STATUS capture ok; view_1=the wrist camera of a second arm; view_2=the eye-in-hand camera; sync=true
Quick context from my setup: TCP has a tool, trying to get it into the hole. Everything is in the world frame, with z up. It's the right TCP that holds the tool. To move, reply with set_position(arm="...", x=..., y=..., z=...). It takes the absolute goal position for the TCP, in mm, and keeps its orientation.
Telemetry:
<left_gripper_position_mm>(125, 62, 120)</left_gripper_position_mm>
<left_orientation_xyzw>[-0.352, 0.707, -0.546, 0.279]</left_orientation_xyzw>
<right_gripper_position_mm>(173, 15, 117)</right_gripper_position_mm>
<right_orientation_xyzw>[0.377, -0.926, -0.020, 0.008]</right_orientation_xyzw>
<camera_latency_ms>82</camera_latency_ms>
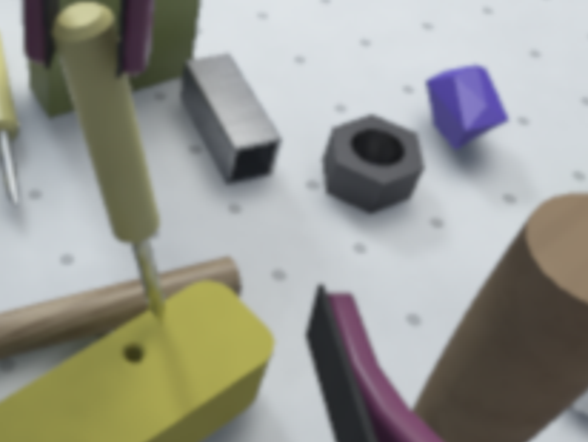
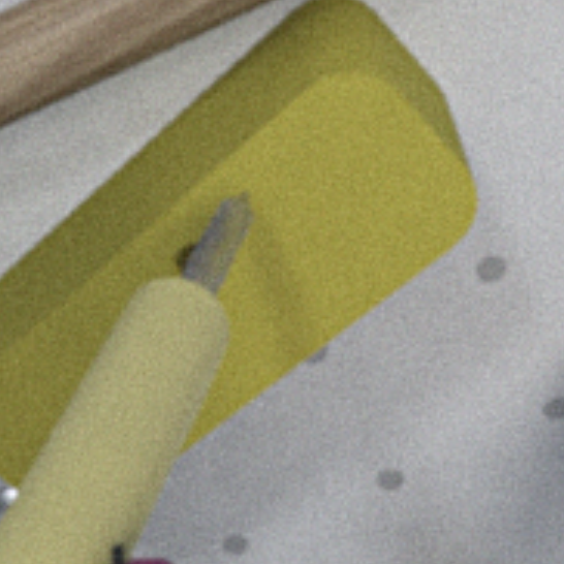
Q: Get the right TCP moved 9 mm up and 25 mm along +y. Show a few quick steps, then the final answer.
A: Now at (173, 15, 117)
Move by (0, 25, 9)
x: 173 + 0 = 173
y: 15 + 25 = 40
z: 117 + 9 = 126
Final answer: set_position(arm="right", x=173, y=40, z=126)

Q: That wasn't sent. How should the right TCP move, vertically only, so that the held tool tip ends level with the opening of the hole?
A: set_position(arm="right", x=173, y=15, z=117)

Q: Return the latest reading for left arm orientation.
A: [-0.352, 0.707, -0.546, 0.279]
